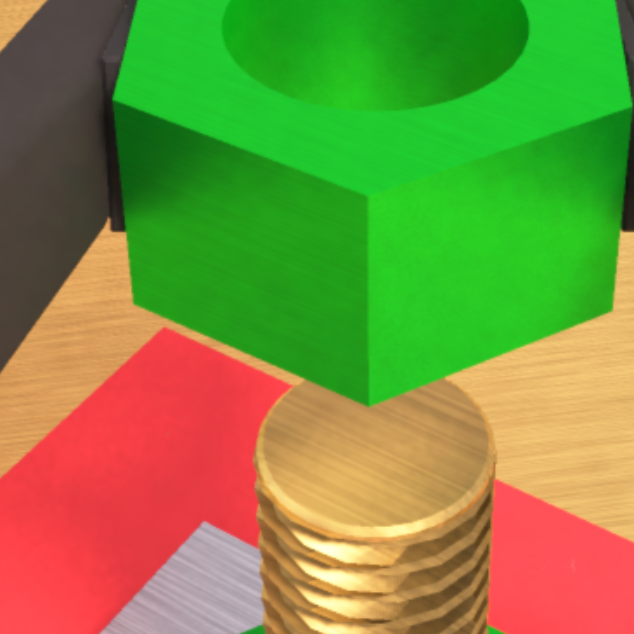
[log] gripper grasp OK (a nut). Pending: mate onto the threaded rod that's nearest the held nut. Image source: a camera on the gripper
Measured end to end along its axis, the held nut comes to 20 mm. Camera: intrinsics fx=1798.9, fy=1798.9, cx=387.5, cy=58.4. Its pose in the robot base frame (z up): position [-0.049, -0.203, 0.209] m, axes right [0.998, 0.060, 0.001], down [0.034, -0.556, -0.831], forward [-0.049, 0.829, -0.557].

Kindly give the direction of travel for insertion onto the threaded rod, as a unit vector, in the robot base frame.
[0.00, 0.00, -1.00]

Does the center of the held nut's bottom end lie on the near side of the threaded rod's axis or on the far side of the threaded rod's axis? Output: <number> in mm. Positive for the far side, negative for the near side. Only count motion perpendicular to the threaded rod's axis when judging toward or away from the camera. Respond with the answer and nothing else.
-3.8

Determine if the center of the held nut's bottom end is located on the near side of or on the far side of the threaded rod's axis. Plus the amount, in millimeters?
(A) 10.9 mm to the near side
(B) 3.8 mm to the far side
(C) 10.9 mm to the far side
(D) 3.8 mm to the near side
D

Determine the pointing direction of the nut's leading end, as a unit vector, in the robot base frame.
[0.00, 0.00, -1.00]

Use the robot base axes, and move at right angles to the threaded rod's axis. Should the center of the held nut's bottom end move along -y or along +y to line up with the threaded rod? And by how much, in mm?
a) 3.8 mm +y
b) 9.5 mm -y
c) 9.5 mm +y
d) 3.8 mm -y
a

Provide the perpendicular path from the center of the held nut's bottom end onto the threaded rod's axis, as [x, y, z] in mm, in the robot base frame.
[-0.3, 3.8, 0.0]

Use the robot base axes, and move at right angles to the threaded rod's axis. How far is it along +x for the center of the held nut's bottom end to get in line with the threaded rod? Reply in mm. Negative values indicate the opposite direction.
-0.3

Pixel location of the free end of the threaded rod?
[375, 439]

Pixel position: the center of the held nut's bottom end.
[375, 223]

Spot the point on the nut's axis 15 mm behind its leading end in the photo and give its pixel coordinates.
[375, 78]

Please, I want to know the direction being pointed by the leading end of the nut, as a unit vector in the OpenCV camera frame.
[0.00, 0.83, 0.56]

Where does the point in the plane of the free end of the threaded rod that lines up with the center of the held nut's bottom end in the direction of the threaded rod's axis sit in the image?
[376, 469]
